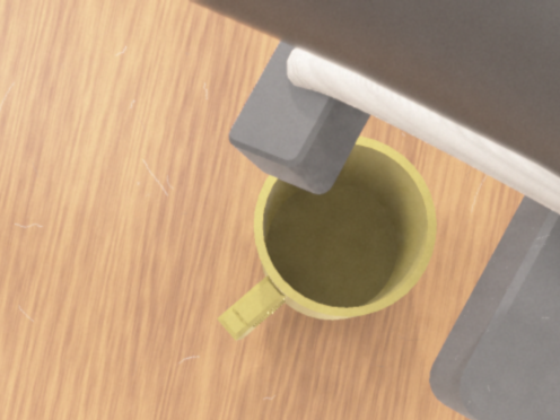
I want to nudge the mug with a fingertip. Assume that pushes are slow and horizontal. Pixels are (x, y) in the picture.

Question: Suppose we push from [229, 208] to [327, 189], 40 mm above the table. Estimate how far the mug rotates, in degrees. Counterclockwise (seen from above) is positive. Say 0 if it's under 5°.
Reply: -35
